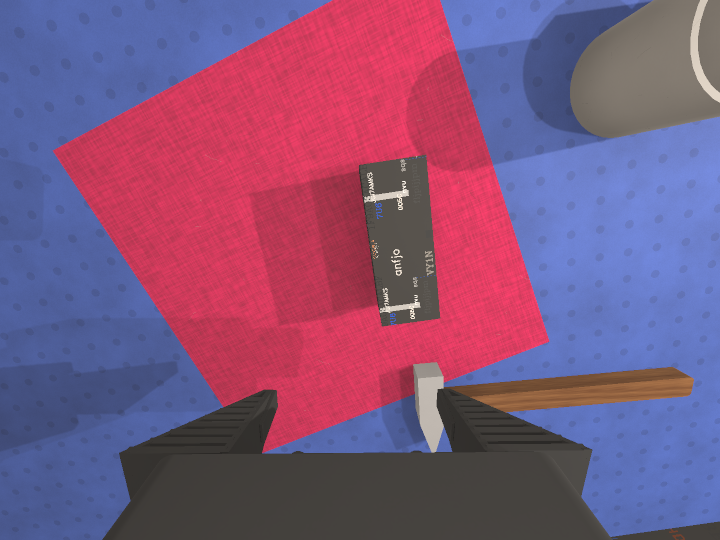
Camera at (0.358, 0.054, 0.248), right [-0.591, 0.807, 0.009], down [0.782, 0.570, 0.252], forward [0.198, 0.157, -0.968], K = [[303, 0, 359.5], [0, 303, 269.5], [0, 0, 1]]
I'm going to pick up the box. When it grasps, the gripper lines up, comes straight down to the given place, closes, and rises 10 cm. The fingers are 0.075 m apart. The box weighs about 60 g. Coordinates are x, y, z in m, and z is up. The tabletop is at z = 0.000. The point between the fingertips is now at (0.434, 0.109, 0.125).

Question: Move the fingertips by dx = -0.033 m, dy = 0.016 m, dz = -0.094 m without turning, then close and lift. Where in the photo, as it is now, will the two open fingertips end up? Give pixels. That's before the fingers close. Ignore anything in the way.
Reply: (350, 296) and (449, 295)

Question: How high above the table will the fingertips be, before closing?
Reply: 0.031 m

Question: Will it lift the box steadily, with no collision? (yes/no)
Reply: yes

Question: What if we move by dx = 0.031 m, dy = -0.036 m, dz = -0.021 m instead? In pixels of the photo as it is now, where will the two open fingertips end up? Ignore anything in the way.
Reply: (199, 379) and (338, 378)

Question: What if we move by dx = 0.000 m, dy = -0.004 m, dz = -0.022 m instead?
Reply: (281, 367) and (420, 366)

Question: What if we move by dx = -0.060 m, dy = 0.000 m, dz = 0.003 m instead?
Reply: (351, 303) and (528, 303)

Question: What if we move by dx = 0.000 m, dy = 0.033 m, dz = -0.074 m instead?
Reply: (341, 353) and (445, 352)
